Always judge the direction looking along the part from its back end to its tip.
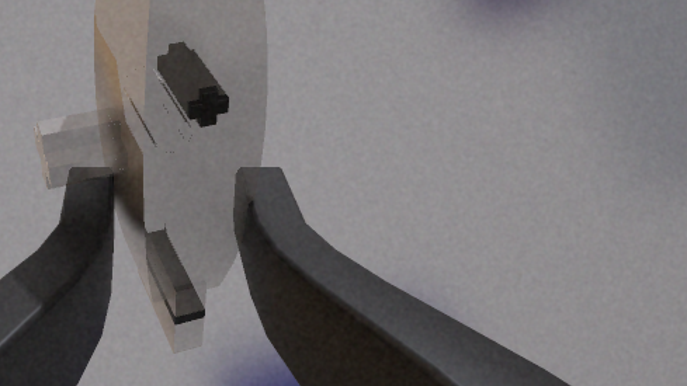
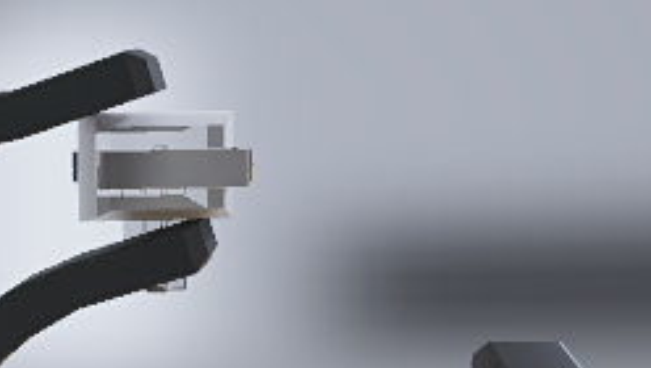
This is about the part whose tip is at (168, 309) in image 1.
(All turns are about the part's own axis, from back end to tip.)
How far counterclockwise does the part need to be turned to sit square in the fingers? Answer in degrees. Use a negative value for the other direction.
-18
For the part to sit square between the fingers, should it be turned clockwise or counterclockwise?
Clockwise
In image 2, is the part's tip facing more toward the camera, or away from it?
Toward
